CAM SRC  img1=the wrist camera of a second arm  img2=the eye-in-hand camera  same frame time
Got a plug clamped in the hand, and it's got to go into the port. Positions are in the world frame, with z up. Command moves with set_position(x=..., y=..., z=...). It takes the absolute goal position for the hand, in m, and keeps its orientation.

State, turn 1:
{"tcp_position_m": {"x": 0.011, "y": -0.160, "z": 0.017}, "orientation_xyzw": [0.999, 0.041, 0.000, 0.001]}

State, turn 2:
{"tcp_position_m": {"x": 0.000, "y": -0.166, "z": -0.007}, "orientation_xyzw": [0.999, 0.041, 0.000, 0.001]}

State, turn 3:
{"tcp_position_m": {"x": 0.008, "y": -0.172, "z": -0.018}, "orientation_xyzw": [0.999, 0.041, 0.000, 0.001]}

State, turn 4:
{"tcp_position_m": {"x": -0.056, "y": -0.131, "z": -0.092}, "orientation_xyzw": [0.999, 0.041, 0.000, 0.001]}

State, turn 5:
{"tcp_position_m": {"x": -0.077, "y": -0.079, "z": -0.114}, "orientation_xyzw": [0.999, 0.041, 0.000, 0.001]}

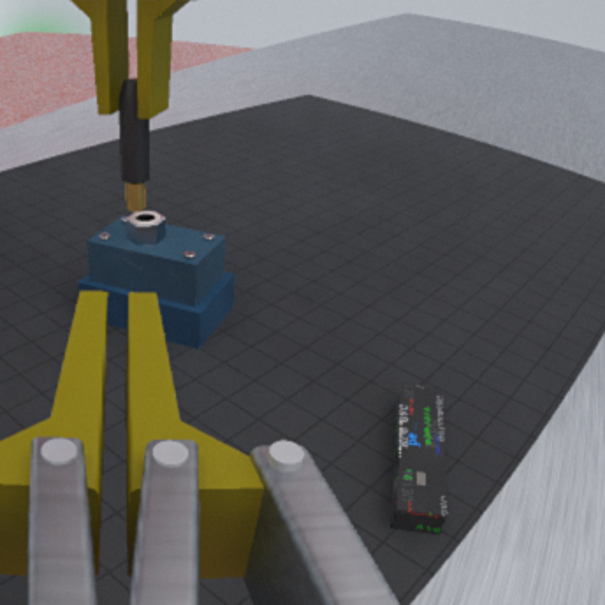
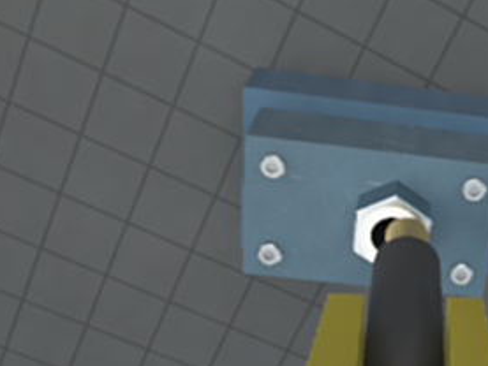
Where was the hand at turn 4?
{"x": -0.056, "y": -0.131, "z": -0.092}
